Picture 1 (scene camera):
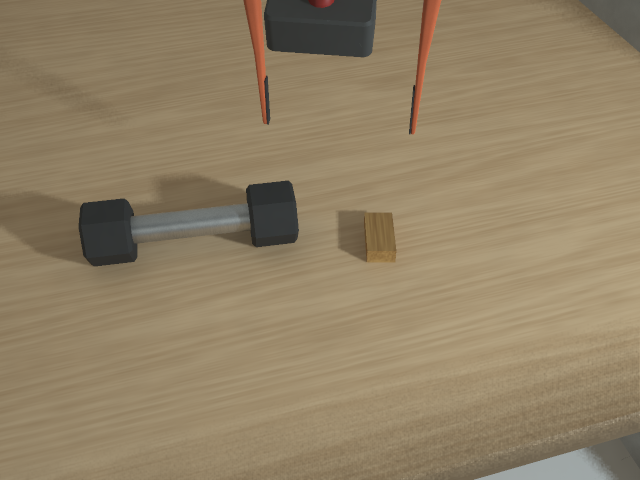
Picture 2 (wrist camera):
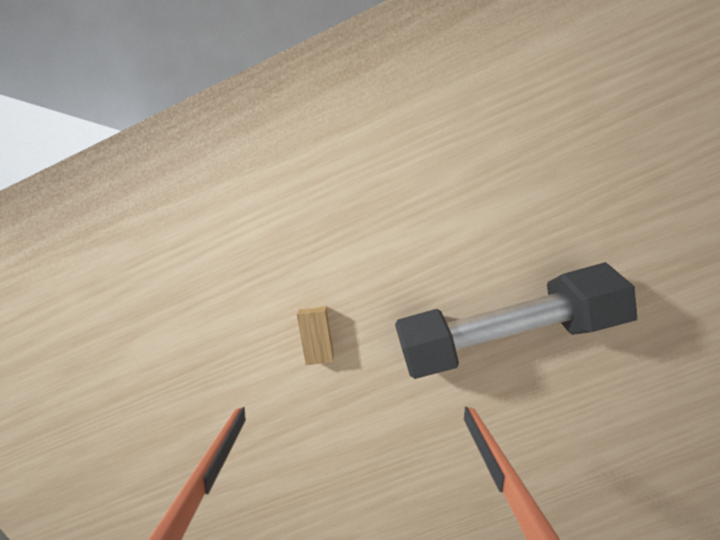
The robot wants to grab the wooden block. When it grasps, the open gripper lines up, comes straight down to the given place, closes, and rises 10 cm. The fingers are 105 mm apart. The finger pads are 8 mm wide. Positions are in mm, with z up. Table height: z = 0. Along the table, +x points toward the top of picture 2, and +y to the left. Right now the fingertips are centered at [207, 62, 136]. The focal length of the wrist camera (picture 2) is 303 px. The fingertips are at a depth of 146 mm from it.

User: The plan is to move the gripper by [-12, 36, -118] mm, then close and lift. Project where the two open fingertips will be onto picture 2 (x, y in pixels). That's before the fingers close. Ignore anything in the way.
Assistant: [253, 333] and [374, 333]

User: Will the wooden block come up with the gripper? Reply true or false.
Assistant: false
